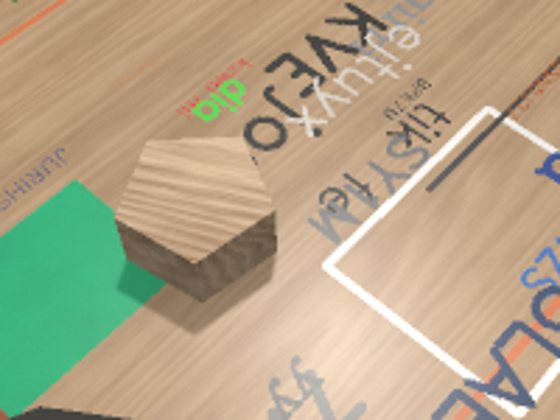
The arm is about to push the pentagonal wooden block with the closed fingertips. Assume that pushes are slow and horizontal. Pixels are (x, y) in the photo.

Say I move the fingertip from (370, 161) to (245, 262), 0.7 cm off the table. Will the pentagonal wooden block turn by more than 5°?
Yes
